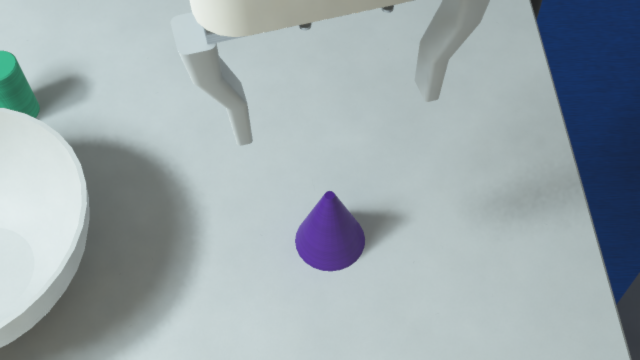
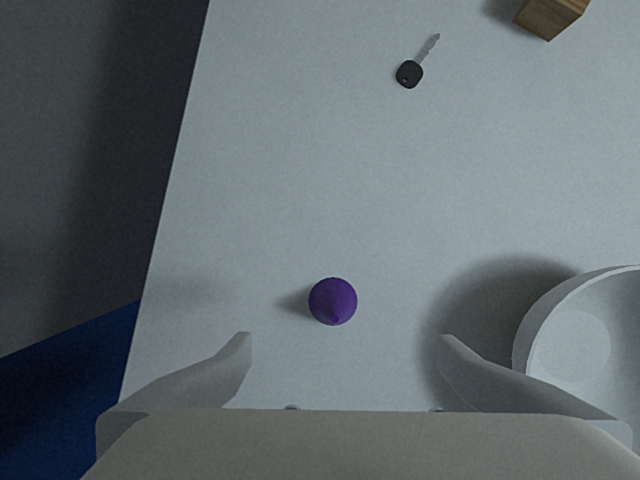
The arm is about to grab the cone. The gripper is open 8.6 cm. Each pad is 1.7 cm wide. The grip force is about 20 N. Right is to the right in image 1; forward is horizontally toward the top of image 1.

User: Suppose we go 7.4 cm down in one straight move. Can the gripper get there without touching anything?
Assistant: Yes
